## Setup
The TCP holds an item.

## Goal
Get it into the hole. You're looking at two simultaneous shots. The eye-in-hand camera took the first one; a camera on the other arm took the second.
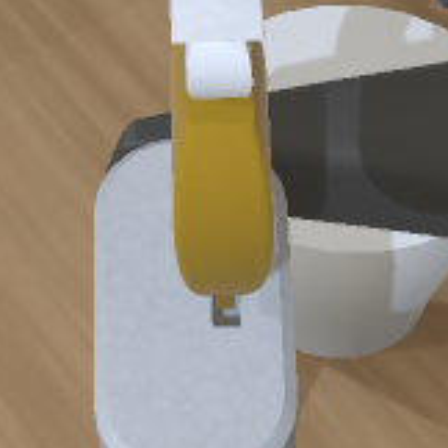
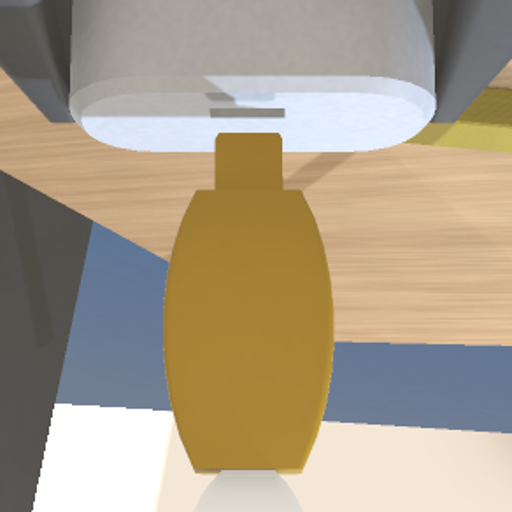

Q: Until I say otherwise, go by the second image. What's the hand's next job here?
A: It's lined up and straight, so guide it straight in.
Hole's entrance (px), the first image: (225,291)
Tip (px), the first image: (224,280)
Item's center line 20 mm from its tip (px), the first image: (220,139)
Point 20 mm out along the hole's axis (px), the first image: (221,153)
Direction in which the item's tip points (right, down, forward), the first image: [0.02, 0.47, 0.88]
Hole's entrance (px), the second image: (247,113)
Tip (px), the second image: (248,135)
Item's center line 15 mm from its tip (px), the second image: (248,308)
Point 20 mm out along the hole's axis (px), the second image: (247,344)
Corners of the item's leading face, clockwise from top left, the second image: (218,132), (278,132), (278,138), (219,138)
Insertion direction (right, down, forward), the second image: [0.00, -0.98, 0.19]
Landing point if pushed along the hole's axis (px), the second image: (248,113)
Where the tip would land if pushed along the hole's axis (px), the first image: (225,292)
